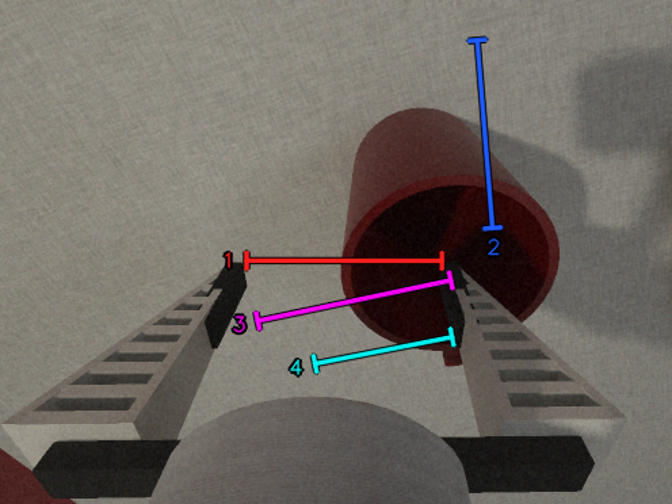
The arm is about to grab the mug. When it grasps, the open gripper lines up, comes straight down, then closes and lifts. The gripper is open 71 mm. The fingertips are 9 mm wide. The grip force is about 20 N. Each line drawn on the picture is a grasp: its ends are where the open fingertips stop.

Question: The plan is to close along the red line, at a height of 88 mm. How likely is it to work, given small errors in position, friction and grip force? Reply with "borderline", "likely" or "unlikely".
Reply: likely
